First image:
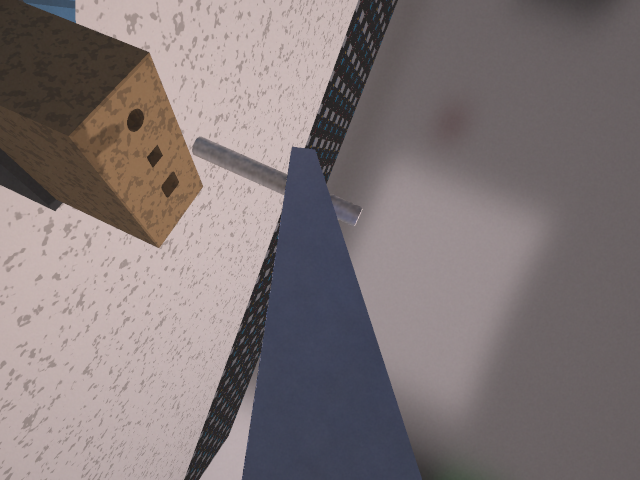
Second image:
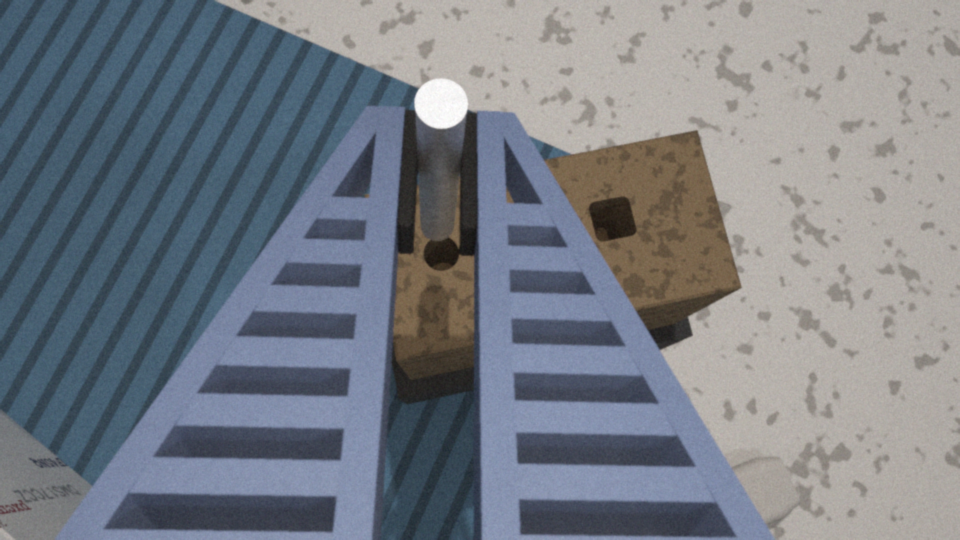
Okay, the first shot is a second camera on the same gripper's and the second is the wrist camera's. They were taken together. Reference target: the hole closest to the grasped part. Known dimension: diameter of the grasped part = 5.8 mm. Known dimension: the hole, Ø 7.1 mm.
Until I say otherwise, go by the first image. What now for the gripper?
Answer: It's lined up and straight, so slide it straight in.
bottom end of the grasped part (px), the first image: (198, 145)
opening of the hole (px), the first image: (135, 120)
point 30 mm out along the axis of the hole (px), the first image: (222, 157)
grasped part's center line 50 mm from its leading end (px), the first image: (354, 215)
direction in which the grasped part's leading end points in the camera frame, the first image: [-0.90, -0.41, 0.10]
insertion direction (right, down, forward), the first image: [-0.91, -0.40, 0.14]
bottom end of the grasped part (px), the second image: (437, 224)
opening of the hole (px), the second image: (441, 253)
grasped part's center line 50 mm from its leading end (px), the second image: (441, 107)
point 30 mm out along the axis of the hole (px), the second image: (438, 212)
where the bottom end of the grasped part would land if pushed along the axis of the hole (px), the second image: (439, 252)
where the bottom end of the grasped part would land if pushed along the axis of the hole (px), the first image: (135, 119)
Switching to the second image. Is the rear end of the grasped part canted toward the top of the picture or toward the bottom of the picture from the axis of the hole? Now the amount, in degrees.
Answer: up, 0.6°
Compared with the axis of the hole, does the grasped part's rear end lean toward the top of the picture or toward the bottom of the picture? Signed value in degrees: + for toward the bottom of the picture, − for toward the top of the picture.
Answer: -0.6
